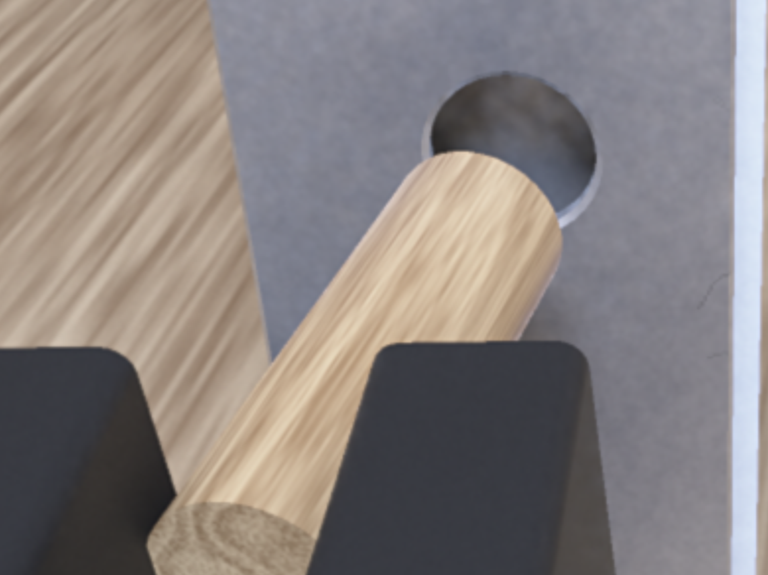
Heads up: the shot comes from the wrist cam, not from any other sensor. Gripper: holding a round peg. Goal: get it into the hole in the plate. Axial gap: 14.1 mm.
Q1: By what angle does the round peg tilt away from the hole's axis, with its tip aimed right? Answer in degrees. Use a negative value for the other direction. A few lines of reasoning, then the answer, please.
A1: Tip at [479, 229]
30 mm back along its center line: [308, 501]
If it were straight, that would be at [424, 485]
The difference has a component of 112.7 px left
At about 18.92 px/mm, that's 112.7 / 18.92 = 6.0 mm
Its rear end leans asin(6.0 / 30) = 12° that way, so its tip points right
Answer: 12
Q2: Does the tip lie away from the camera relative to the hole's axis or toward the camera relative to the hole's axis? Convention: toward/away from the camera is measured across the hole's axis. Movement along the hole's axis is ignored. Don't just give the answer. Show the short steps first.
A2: Tip at [479, 229], hole at [512, 156]
Gap along the axis ≈ 14.1 mm
Pushed straight in, it lands at [498, 140]
Its miss has a component of 12.7 px toward the camera
Scale that way ≈ 12.45 px/mm
Offset = 12.7 / 12.45 = 1.0 mm
Answer: Toward
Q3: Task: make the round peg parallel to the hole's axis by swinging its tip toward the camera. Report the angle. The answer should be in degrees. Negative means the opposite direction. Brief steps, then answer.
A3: Tip at [479, 229]
30 mm back along its center line: [308, 501]
If it were straight, that would be at [424, 485]
The difference has a component of 46.9 px away from the camera
At about 14.65 px/mm, that's 46.9 / 14.65 = 3.2 mm
Its rear end leans asin(3.2 / 30) = 6° that way, so its tip points toward the camera
Answer: -6
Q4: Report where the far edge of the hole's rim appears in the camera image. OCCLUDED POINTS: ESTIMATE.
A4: [497, 228]
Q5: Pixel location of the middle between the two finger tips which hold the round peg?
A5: [298, 480]
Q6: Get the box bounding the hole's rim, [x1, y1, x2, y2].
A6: [428, 78, 595, 230]
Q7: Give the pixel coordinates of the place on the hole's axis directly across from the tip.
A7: [494, 246]
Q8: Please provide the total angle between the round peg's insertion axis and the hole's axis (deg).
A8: 13
